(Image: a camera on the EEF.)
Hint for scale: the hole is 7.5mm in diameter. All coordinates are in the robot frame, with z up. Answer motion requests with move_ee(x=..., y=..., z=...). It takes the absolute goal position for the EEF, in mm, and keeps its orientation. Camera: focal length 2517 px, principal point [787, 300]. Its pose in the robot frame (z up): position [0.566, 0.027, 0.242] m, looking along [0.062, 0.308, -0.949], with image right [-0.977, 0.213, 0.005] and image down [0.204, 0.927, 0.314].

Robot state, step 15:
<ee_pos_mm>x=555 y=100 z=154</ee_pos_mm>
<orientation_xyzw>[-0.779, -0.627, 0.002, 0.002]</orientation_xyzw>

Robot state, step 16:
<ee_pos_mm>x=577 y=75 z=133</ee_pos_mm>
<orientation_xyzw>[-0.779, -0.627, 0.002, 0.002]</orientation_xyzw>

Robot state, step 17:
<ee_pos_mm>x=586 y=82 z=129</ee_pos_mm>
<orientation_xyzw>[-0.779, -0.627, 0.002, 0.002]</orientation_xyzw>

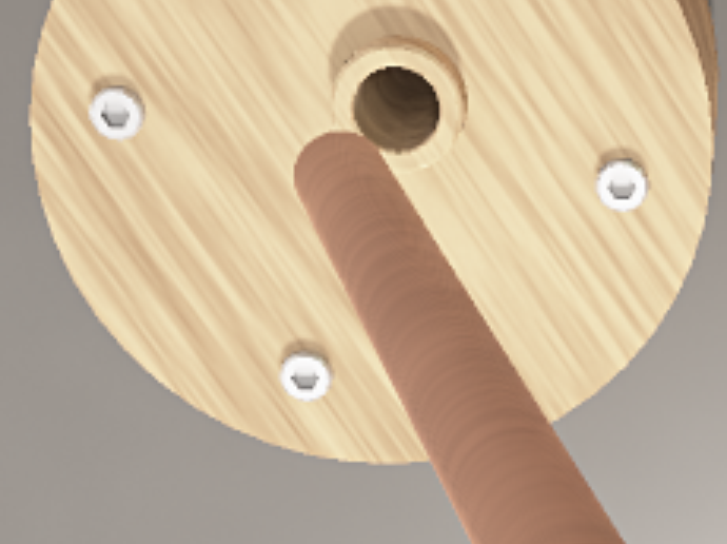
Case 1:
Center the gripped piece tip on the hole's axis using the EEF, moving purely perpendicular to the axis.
move_ee(x=584, y=82, z=129)
